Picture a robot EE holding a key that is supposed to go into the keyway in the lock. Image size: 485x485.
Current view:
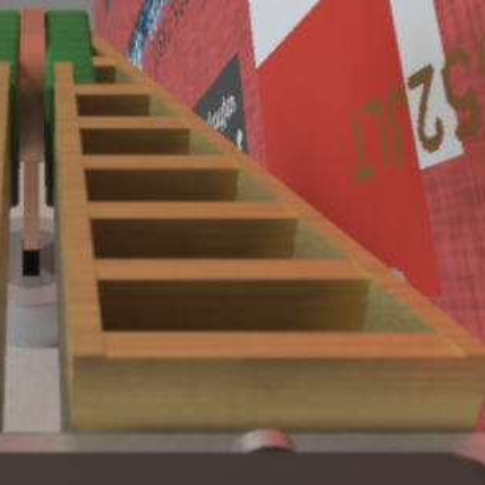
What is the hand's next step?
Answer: It's lined up and straight, so slide it straight in.
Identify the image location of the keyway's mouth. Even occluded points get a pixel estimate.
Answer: (31, 257)
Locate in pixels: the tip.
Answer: (31, 244)
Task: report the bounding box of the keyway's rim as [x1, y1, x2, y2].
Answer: [21, 239, 40, 276]
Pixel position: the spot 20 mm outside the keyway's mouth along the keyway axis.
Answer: (31, 163)
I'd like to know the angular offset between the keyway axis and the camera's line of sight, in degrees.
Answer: 48
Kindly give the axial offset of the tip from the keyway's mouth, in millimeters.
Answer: 3
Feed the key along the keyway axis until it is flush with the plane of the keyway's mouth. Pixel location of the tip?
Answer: (31, 257)
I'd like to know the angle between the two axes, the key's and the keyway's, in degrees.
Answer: 0
